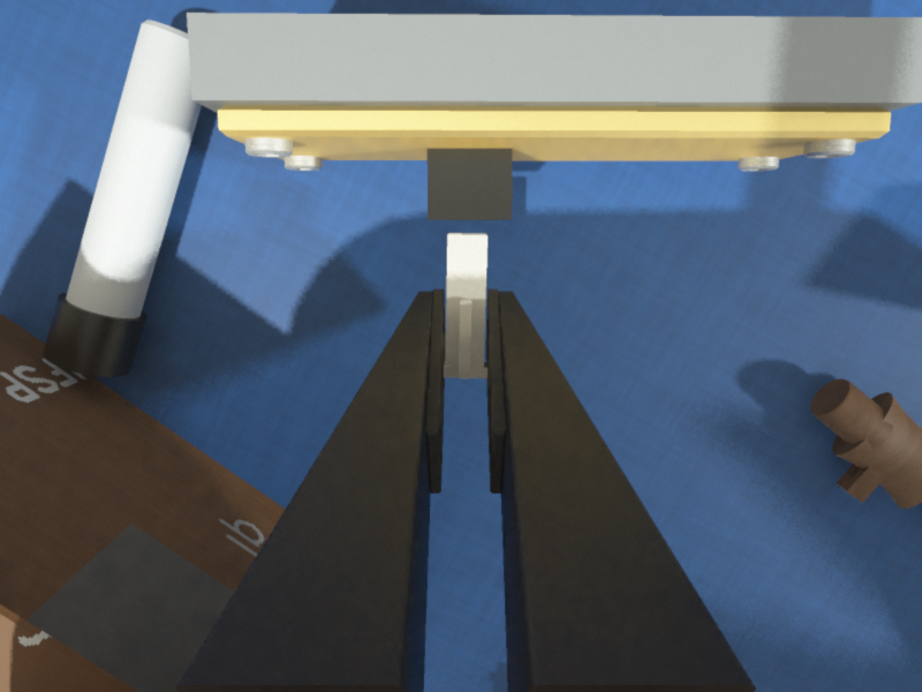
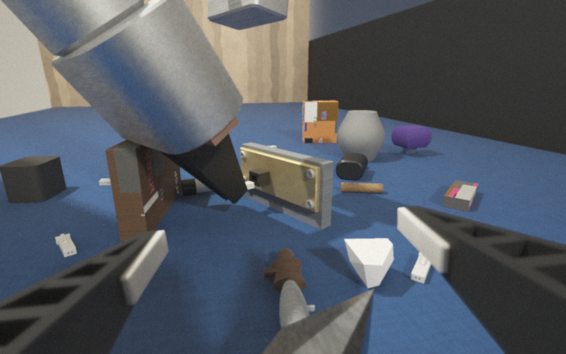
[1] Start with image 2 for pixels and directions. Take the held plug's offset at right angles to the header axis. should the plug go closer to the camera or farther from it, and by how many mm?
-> closer to the camera, 1.8 mm
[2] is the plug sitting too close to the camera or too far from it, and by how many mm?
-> too far from the camera, 1.8 mm
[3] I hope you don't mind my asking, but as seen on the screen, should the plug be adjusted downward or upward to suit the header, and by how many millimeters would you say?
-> Upward, 4.1 mm
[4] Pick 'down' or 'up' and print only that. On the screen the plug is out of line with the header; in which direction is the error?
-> down
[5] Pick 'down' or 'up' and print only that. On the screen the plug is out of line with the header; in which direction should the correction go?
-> up
